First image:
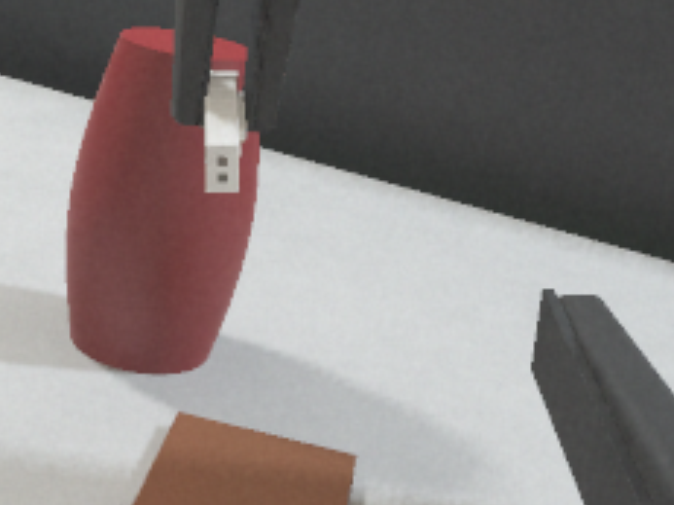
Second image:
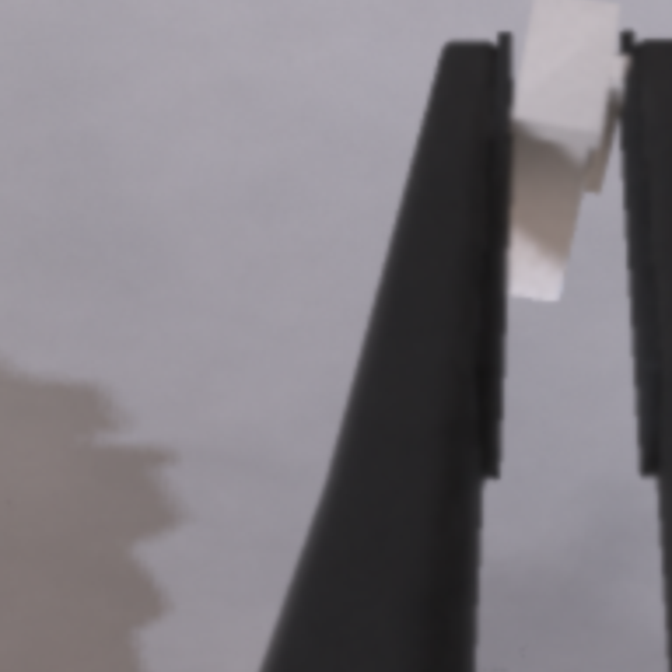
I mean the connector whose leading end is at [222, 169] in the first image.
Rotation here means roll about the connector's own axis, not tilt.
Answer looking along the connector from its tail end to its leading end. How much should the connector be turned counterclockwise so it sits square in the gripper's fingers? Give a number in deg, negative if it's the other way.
8
